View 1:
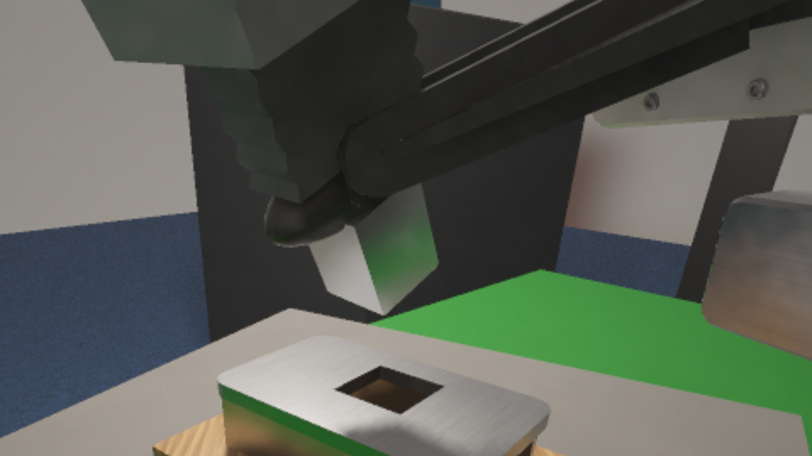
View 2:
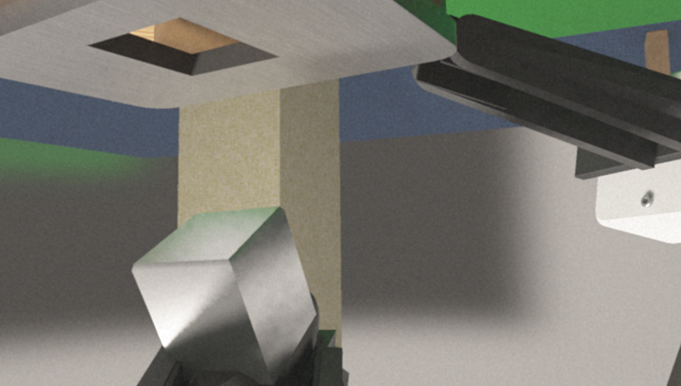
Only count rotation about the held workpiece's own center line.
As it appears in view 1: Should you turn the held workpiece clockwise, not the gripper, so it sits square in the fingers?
yes

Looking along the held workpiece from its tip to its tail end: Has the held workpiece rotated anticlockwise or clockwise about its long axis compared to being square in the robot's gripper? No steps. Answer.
clockwise

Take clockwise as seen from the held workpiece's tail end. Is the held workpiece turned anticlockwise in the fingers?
yes

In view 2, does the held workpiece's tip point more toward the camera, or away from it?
toward
